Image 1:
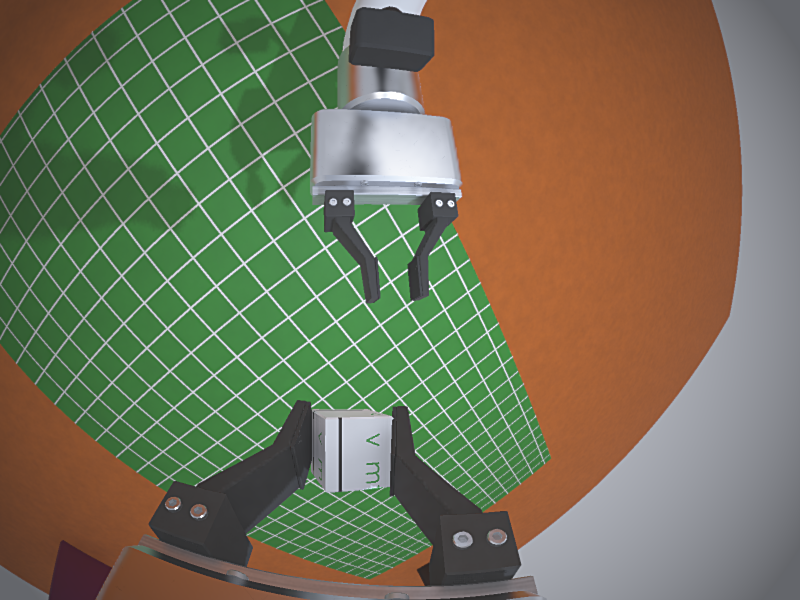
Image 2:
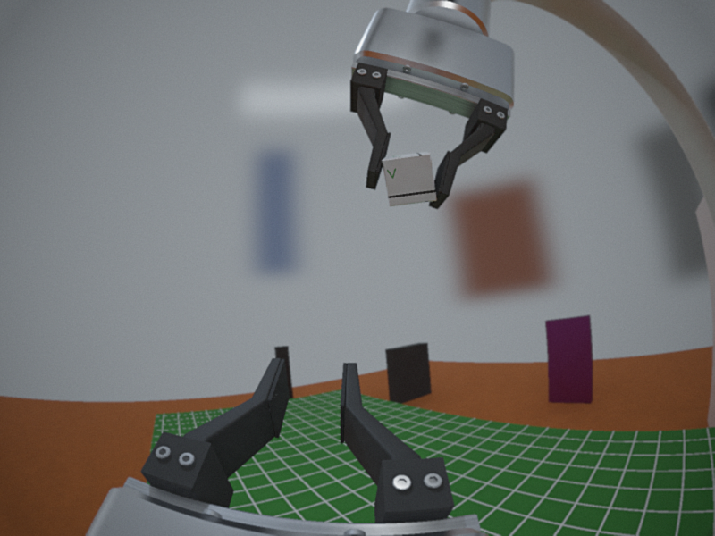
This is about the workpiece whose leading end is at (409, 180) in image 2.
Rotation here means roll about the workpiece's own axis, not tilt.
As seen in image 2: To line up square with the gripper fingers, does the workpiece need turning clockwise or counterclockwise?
clockwise
